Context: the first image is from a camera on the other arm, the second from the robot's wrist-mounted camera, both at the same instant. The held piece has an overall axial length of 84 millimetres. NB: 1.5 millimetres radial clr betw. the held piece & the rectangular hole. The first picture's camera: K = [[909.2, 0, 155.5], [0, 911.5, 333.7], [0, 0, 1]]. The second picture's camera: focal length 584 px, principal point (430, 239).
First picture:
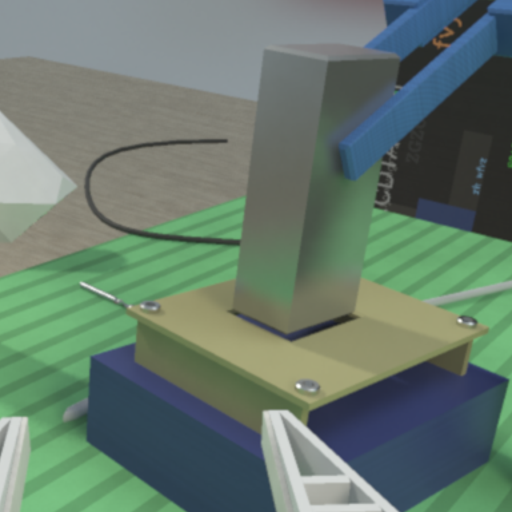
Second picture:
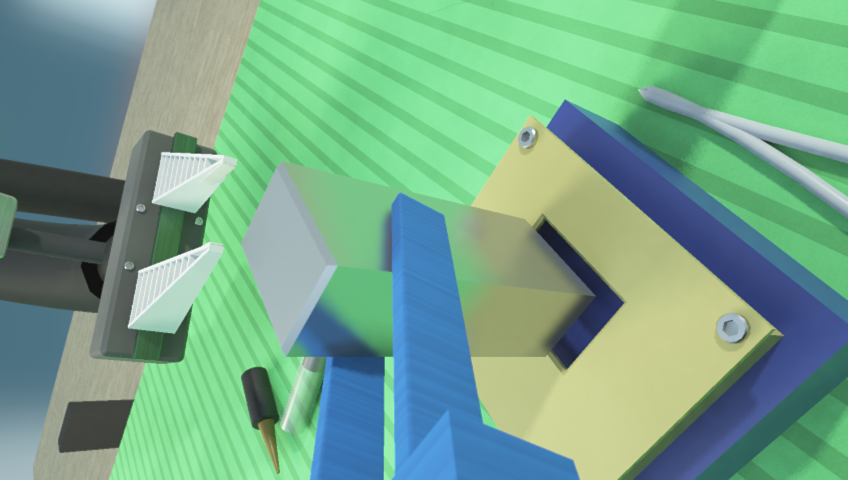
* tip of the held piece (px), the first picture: (293, 313)
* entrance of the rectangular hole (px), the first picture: (297, 313)
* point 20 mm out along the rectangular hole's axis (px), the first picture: (305, 256)
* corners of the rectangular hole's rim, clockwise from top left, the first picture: (229, 311), (302, 289), (362, 314), (290, 340)
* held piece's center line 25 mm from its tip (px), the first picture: (304, 240)
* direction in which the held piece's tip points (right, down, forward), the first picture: [-0.08, 0.91, 0.40]
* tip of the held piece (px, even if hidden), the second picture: (537, 285)
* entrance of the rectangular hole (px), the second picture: (552, 291)
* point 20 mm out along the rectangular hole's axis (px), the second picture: (506, 285)
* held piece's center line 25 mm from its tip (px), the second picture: (479, 278)
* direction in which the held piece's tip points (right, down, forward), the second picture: [0.75, 0.13, 0.65]
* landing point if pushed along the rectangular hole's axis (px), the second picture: (541, 286)
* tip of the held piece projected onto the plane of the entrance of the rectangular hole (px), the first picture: (293, 317)
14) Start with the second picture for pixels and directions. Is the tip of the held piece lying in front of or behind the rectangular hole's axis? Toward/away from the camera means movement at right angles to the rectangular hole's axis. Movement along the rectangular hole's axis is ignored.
behind
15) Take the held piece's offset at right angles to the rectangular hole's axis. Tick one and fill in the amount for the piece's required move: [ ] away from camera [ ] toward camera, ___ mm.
Toward camera, 4.4 mm
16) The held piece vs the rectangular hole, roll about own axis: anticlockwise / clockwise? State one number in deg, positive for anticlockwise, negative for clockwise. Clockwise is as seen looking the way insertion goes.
0
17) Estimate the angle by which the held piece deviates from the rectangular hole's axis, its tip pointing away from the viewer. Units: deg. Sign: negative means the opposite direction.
1
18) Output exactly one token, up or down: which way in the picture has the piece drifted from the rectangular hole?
up
